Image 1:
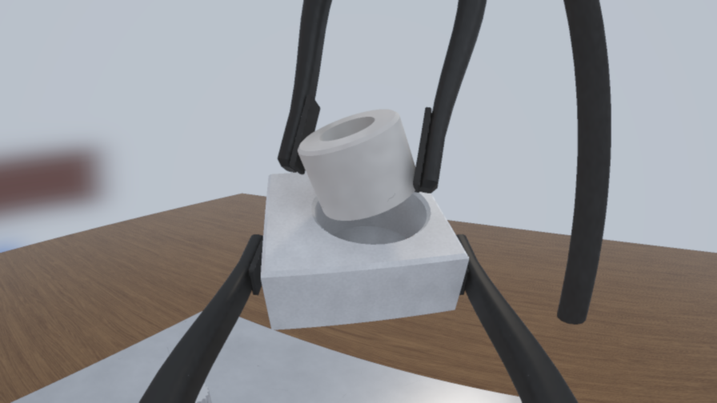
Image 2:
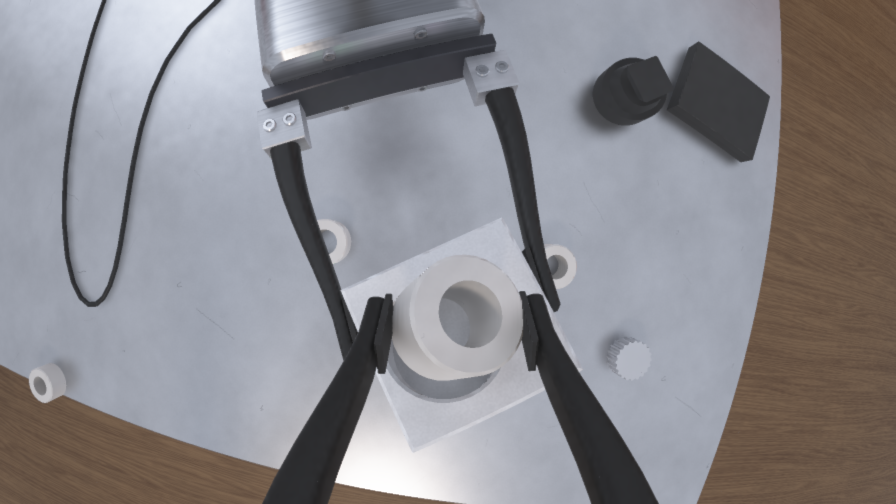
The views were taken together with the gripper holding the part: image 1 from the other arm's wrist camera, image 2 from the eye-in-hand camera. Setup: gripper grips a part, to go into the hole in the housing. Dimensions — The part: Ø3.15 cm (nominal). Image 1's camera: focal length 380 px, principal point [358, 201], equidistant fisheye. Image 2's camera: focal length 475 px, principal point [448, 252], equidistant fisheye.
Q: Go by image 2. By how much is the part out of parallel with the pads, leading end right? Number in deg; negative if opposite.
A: -21
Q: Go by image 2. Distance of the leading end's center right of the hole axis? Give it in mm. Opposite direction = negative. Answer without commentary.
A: 0
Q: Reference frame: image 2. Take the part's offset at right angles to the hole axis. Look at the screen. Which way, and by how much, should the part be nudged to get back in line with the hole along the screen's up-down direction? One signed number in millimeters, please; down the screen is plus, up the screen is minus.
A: +3 mm
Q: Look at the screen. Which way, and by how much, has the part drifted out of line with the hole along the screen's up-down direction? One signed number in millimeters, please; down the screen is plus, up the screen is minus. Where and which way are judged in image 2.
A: -3 mm
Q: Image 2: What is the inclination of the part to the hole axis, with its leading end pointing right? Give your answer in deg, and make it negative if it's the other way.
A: -21
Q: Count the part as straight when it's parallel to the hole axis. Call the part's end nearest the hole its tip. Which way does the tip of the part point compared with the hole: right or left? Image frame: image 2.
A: Left
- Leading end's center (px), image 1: [370, 192]
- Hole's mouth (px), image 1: [371, 206]
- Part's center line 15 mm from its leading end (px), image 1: [354, 148]
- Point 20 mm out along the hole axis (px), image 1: [373, 151]
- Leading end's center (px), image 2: [442, 326]
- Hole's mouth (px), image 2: [443, 338]
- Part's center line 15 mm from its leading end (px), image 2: [461, 318]
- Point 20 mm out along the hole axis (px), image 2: [441, 328]
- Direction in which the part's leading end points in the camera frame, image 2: [-0.34, 0.30, 0.89]
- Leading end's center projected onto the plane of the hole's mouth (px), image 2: [443, 330]
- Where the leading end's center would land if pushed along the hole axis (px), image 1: [369, 210]
